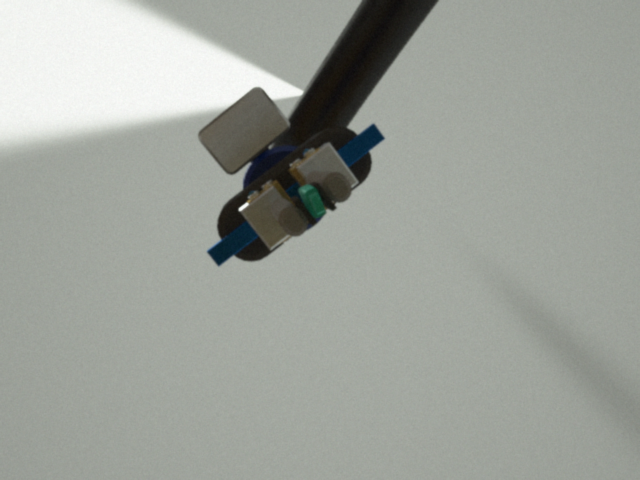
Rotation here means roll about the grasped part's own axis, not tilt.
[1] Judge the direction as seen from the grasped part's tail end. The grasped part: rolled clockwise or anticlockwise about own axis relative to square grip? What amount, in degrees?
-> 14° anticlockwise
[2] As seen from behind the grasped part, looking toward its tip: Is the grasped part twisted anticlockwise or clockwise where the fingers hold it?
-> anticlockwise
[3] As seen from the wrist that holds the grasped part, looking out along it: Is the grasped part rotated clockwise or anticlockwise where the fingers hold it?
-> anticlockwise
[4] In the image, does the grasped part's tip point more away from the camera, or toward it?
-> toward
